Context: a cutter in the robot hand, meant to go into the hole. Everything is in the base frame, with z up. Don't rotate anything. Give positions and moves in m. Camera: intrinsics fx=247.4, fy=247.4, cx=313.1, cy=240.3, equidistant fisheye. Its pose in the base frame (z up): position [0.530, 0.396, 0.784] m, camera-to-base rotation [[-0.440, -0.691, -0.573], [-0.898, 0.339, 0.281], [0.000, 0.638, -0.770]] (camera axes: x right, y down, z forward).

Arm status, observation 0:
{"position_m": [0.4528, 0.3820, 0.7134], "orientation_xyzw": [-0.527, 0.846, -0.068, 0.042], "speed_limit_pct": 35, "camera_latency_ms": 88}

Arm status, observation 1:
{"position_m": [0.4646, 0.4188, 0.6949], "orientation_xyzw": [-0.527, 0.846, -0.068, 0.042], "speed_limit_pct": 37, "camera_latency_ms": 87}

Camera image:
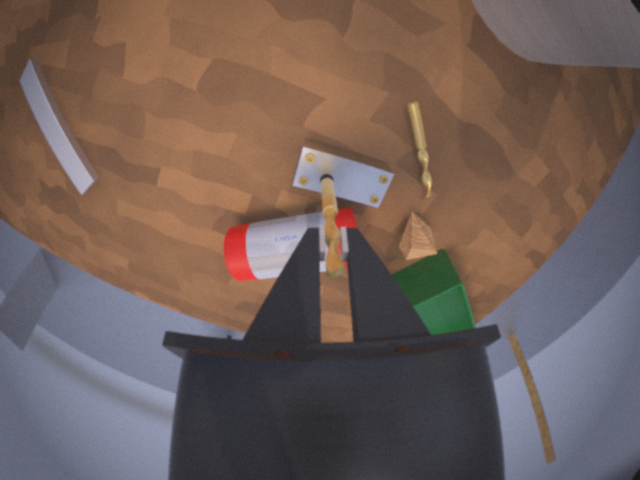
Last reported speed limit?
37%
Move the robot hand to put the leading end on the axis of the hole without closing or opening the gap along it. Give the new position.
[0.4646, 0.4188, 0.6949]
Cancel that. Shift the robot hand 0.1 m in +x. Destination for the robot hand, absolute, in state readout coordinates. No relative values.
[0.5646, 0.4188, 0.6949]
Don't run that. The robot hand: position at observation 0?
[0.4528, 0.3820, 0.7134]
